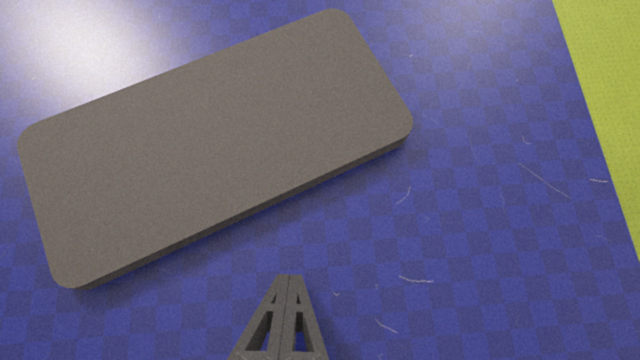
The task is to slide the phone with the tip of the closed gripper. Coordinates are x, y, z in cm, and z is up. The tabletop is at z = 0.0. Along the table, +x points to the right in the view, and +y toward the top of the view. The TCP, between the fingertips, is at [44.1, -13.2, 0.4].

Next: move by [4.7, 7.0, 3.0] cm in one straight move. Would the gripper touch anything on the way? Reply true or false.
false

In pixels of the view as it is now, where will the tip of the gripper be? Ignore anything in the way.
[417, 75]

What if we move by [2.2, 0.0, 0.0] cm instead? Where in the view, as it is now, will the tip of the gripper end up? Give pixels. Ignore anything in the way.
[347, 279]
